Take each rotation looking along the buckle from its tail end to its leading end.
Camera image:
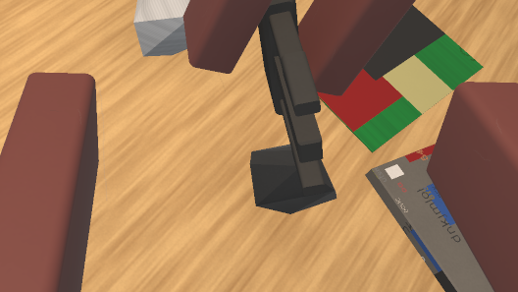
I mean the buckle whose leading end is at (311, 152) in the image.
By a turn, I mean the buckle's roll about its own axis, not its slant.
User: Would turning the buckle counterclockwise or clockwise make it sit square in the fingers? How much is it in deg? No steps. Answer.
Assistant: 31° counterclockwise
